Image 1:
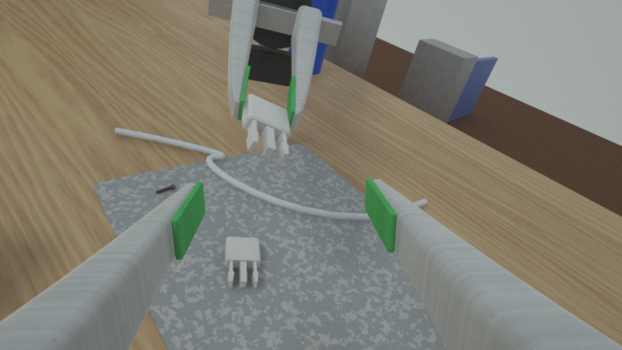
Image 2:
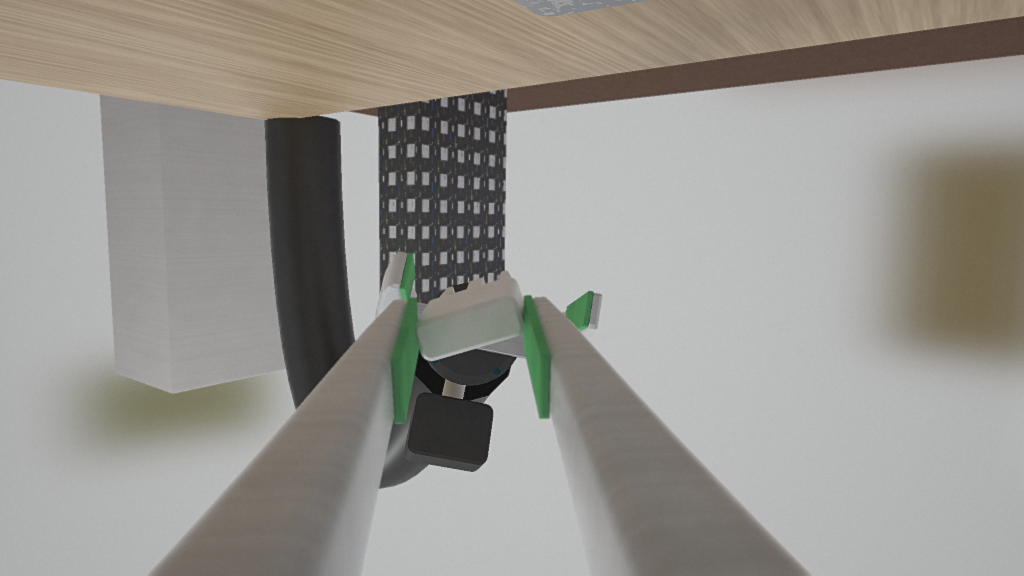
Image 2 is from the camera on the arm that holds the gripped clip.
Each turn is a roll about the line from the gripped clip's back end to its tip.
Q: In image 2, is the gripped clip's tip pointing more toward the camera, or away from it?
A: Away
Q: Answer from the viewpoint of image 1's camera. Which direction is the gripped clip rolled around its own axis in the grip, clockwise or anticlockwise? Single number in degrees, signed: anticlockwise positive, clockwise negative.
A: -17
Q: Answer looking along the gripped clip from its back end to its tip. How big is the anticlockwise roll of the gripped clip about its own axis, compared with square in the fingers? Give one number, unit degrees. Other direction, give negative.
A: +17
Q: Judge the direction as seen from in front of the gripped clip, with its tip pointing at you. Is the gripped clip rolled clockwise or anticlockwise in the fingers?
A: Clockwise
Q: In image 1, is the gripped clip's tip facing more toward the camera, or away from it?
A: Toward
